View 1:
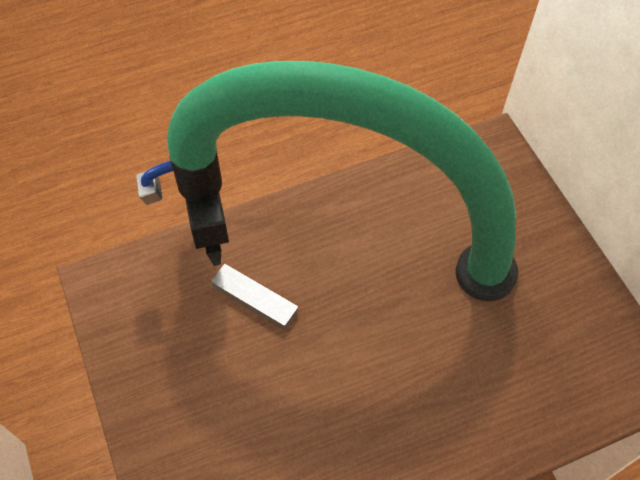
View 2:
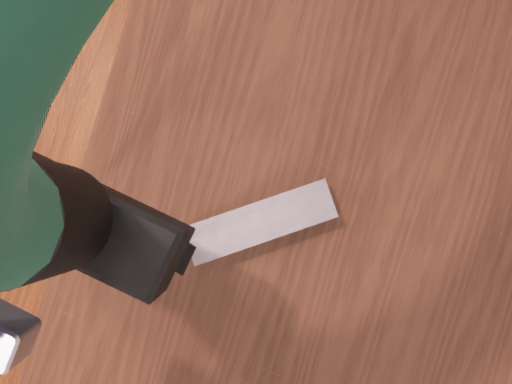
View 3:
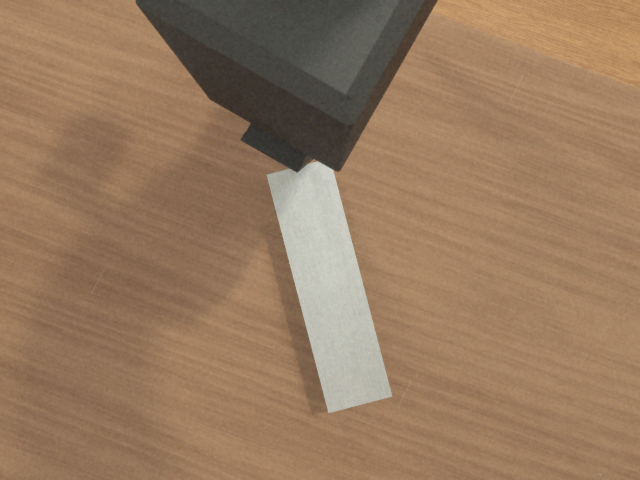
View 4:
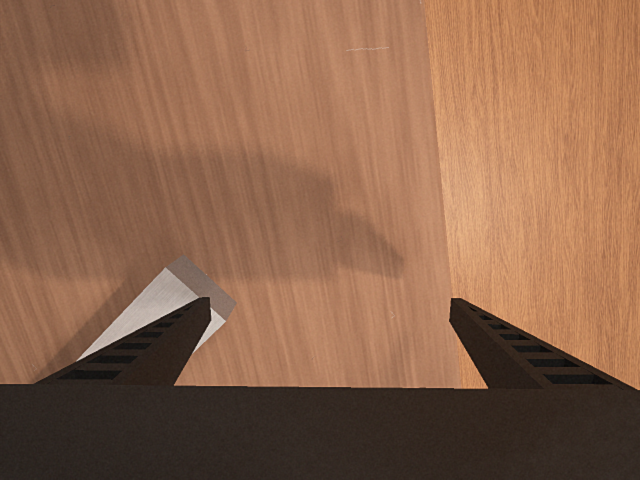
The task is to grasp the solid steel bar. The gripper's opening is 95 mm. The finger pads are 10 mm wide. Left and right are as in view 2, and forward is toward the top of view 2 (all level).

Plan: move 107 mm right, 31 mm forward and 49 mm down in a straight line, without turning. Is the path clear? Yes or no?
No
